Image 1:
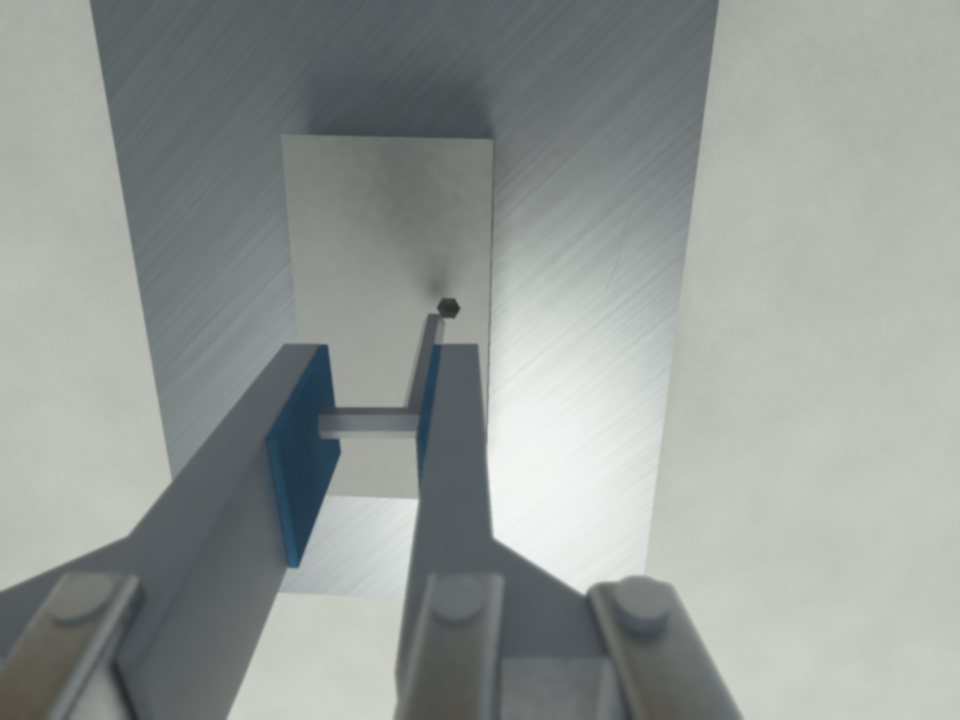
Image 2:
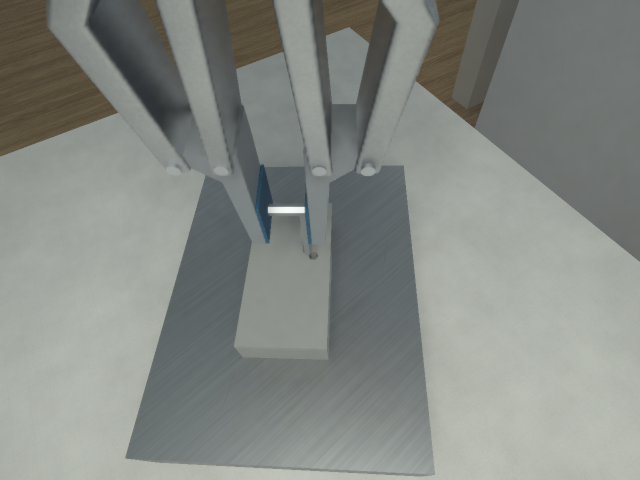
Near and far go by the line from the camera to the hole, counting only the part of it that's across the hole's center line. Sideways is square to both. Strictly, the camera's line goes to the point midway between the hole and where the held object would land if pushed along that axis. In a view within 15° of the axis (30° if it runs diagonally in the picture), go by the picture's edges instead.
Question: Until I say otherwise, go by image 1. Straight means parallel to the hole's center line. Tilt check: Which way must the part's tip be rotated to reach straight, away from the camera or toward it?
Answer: The tip must be rotated 5° away from the camera.
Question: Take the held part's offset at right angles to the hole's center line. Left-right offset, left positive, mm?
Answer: 2 mm
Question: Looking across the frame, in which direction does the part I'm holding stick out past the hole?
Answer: To the left.
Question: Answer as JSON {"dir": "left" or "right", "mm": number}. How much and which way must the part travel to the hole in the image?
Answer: {"dir": "right", "mm": 2}
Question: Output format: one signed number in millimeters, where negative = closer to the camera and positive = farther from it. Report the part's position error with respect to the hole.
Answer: 2
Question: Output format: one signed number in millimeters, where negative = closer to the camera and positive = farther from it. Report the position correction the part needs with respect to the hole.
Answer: -2
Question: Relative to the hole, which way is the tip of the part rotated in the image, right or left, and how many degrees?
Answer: Left, 5 degrees
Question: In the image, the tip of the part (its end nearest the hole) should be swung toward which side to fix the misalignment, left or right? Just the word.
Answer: right
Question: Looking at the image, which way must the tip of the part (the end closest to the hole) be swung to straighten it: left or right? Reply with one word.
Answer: right
